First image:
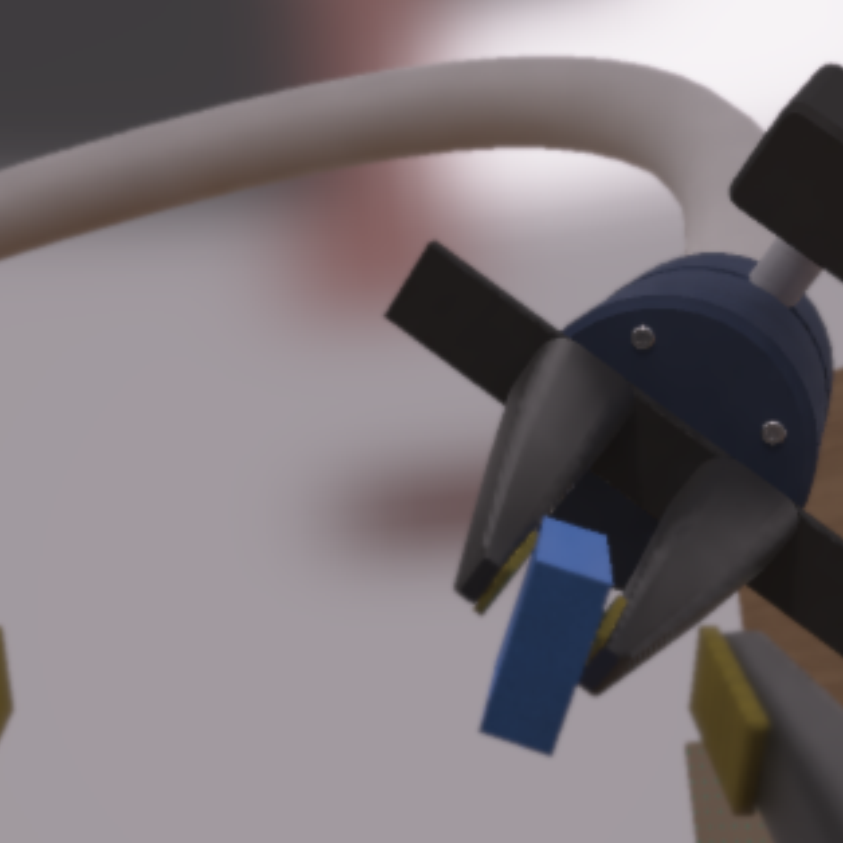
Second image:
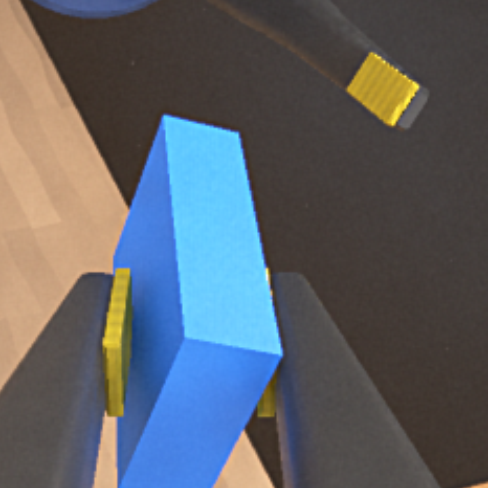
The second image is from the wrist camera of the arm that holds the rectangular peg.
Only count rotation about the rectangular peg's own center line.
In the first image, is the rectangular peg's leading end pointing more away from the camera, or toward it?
Toward
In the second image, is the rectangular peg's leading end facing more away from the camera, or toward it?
Away
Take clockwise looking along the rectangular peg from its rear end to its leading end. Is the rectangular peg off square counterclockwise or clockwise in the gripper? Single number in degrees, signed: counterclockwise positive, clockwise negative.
-19
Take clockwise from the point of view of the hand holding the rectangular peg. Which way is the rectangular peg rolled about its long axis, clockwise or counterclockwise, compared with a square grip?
Clockwise
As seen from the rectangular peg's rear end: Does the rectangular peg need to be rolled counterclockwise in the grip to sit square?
Yes
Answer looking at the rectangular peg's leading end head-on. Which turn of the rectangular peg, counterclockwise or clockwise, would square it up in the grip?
Clockwise
